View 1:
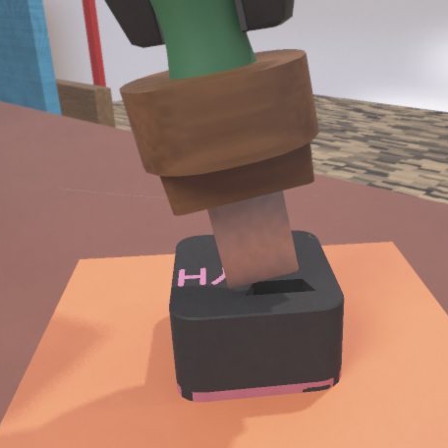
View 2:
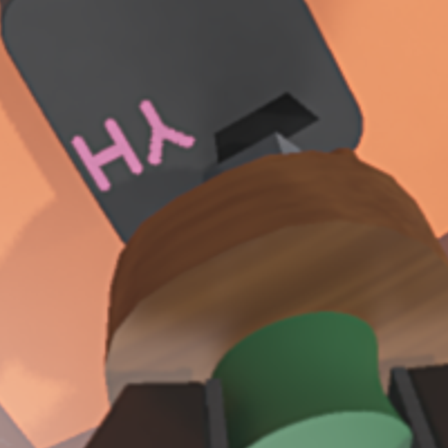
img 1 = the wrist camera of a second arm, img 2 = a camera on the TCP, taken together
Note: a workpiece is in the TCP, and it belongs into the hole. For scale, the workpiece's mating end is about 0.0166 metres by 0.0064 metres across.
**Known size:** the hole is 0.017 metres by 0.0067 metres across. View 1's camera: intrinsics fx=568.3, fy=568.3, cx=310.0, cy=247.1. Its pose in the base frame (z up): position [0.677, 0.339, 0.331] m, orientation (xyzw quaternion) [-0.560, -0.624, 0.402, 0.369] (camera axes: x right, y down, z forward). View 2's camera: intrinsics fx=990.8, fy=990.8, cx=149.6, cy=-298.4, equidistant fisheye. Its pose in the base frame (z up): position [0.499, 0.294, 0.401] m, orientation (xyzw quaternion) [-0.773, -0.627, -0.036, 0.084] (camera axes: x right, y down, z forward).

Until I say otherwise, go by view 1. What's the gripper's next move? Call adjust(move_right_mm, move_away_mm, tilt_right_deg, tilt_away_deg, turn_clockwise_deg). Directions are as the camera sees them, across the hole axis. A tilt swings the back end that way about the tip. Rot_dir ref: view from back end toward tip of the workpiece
adjust(4.0, 2.7, 10, 1, 5)
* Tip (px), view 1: (262, 274)
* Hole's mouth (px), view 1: (279, 286)
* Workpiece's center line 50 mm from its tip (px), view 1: (209, 52)
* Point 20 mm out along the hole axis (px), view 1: (278, 208)
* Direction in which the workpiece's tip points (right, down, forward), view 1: [0.17, 0.89, 0.43]
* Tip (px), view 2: (250, 168)
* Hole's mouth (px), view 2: (260, 130)
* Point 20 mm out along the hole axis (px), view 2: (302, 180)
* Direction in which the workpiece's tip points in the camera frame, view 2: [0.00, 0.00, 1.00]
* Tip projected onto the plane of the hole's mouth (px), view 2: (242, 157)
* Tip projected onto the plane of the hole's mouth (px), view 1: (262, 292)
